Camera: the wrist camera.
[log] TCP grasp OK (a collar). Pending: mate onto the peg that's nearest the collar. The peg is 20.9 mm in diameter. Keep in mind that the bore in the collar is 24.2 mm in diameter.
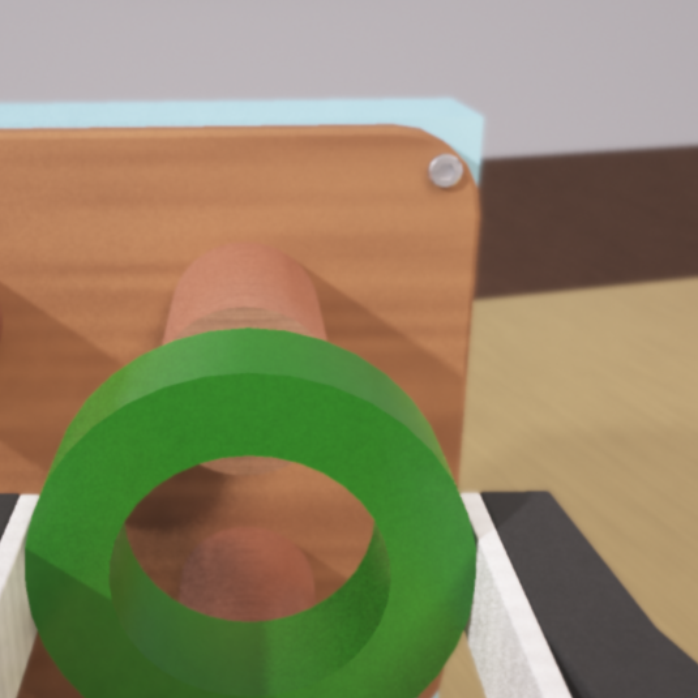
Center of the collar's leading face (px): (249, 516)
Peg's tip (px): (245, 393)
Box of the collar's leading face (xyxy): [48, 328, 450, 679]
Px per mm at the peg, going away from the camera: 8.1
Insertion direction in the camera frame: [0.02, -0.36, 0.93]
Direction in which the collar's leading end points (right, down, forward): [0.02, -0.36, 0.93]
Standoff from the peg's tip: 20.4 mm
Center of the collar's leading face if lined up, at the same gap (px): (245, 477)
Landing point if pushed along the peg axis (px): (248, 427)

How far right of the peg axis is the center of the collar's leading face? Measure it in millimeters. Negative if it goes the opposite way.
0.4

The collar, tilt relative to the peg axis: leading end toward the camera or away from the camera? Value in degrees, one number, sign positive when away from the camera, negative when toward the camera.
0

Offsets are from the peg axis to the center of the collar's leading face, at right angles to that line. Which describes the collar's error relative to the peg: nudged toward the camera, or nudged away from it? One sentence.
It's nudged away from the camera.

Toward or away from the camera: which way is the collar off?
Away from the camera
